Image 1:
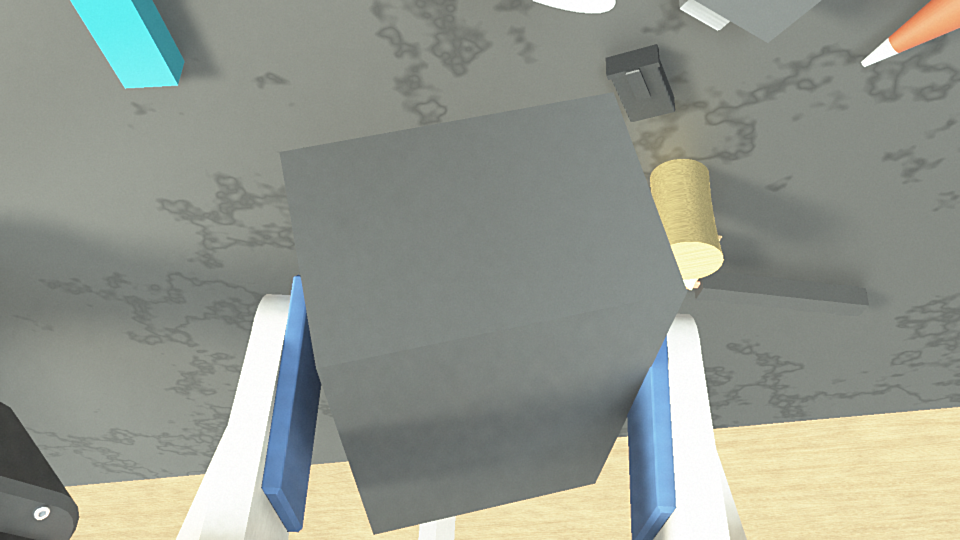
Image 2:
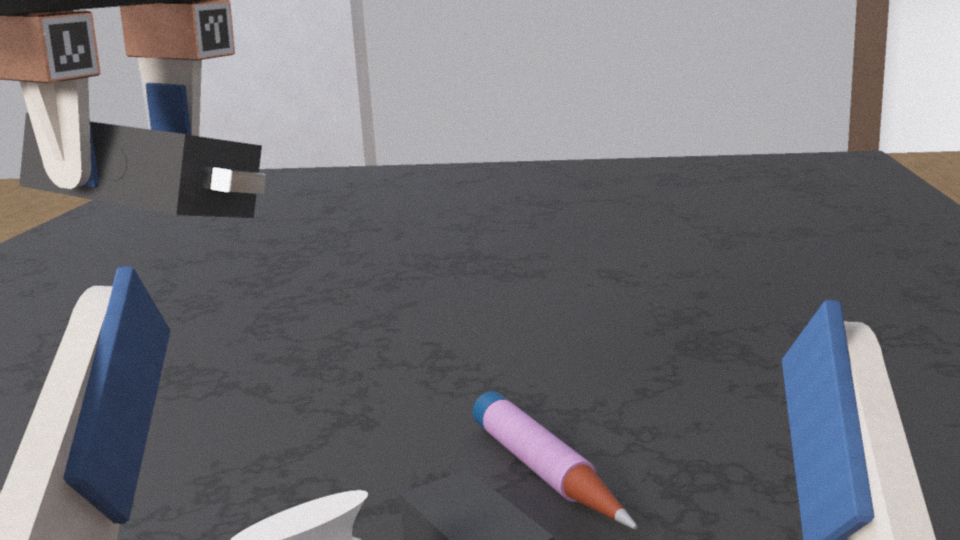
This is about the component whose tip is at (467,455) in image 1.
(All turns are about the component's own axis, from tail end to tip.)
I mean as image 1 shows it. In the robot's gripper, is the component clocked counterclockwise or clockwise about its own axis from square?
counterclockwise
